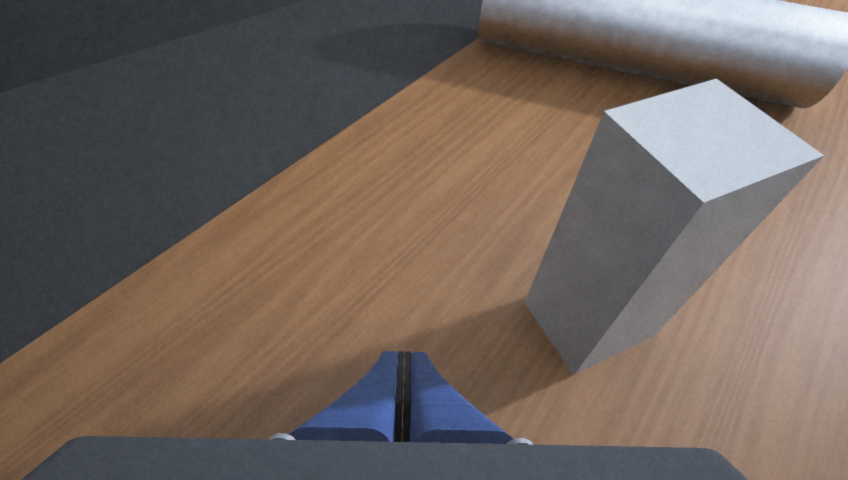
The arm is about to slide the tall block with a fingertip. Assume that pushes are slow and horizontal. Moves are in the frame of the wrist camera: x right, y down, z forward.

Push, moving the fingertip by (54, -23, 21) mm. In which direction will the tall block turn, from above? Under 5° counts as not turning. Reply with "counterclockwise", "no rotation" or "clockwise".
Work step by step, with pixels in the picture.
The push goes from (403, 384) to (593, 284).
In the picture, it goes mostly right.
The center of mass is at (634, 248). Projected to the push's height, it's at (601, 298).
The push's line passes above the center of mass.
Pushing right, above the center of mass, turns it clockwise.
Answer: clockwise

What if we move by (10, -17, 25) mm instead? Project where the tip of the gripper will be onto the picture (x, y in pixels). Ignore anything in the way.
(439, 302)

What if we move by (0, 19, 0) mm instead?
(403, 461)
